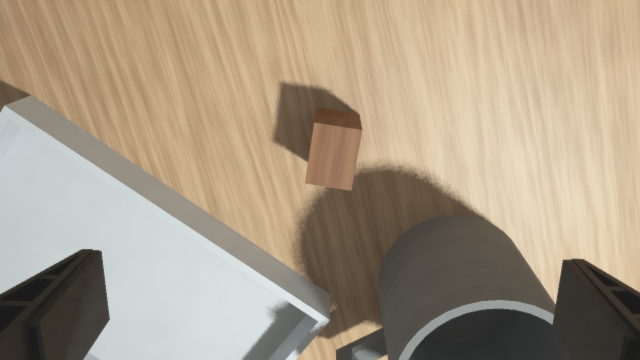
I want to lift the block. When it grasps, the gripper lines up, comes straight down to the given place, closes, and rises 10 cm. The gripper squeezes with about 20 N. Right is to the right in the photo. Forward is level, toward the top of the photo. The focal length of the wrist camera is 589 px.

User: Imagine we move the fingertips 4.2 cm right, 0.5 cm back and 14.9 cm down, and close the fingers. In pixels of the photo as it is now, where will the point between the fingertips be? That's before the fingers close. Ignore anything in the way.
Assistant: [425, 136]

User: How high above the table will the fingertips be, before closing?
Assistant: 1.3 cm

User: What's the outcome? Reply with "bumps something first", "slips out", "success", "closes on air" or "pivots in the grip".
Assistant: bumps something first

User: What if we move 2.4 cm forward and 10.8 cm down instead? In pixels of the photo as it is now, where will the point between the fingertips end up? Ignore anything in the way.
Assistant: [332, 89]

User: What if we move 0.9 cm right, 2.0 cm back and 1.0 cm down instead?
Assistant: [368, 342]

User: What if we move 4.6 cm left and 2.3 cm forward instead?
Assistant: [102, 188]

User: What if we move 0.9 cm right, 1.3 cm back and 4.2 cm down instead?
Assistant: [363, 255]
